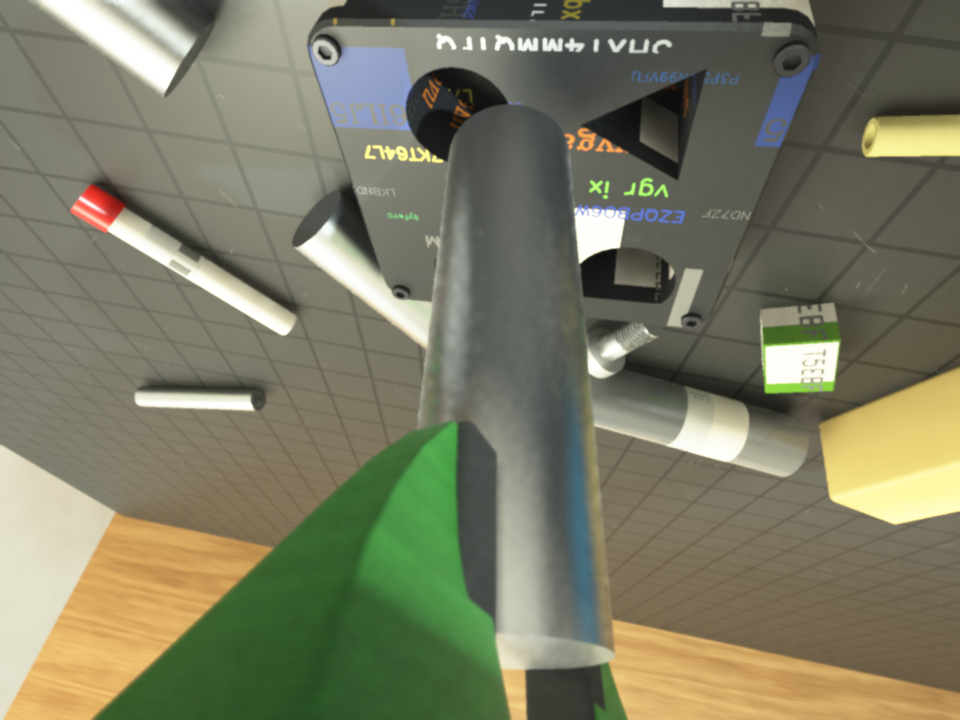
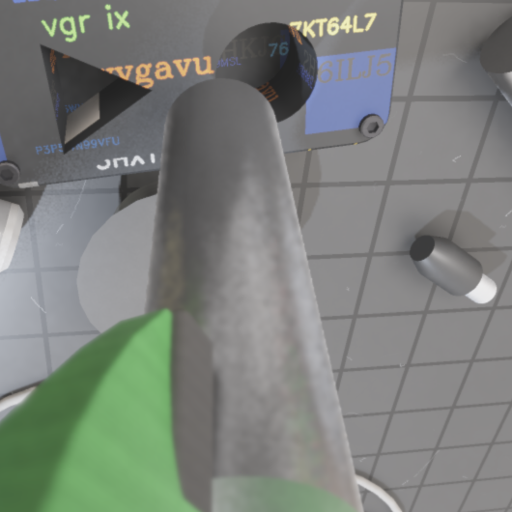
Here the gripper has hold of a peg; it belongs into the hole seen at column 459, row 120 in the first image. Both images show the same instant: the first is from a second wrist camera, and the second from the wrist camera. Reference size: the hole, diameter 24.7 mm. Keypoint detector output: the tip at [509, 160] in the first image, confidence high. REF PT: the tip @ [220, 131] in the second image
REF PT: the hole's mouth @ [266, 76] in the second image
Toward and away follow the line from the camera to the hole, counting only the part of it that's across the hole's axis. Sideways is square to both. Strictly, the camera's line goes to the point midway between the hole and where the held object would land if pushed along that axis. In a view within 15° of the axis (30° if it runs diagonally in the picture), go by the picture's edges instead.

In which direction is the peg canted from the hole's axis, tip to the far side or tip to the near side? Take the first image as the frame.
Far side
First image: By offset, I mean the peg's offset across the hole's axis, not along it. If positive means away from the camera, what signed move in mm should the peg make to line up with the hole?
+8.5 mm
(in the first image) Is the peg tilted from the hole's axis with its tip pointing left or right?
Left
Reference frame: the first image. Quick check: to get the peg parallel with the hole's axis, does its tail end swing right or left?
Left
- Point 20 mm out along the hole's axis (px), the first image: [438, 179]
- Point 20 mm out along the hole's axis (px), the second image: [290, 108]
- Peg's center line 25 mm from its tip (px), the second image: [223, 196]
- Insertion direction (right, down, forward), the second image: [-0.14, -0.55, 0.83]
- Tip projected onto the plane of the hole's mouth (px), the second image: [206, 100]
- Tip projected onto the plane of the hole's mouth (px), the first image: [522, 105]
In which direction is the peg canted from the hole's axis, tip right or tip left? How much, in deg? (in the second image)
9.0° right
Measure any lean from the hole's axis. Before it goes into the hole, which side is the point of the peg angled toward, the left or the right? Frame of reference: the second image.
It's angled toward the right.
